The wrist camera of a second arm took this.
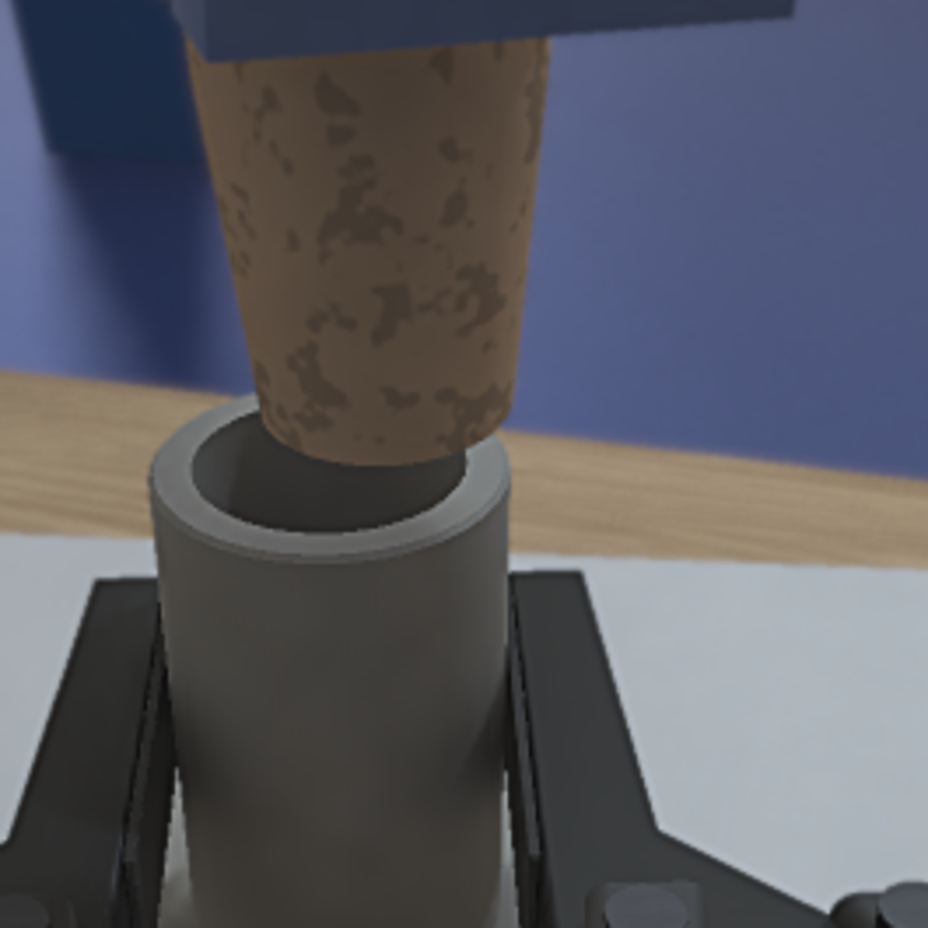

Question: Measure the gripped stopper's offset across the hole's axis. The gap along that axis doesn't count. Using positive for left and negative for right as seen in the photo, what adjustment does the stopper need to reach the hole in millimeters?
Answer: +3.5 mm

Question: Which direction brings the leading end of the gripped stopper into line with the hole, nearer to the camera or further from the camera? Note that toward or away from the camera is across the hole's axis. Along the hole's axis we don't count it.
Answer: further

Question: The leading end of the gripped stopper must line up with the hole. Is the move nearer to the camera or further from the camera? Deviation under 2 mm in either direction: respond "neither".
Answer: further

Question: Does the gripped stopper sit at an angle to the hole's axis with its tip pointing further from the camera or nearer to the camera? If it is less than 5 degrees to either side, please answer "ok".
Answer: ok

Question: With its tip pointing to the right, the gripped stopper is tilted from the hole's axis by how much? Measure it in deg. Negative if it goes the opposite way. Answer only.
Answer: 1
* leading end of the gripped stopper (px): [386, 400]
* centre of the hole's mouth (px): [329, 462]
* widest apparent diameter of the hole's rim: 276 px
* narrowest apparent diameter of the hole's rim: 134 px
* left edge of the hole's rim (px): [191, 466]
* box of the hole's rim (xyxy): [191, 398, 467, 533]
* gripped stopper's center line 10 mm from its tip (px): [378, 227]
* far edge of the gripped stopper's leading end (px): [383, 342]
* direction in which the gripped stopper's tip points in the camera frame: [0.04, 0.80, 0.60]
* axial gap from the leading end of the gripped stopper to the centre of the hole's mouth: 12.1 mm
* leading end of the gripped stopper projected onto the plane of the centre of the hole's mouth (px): [390, 587]
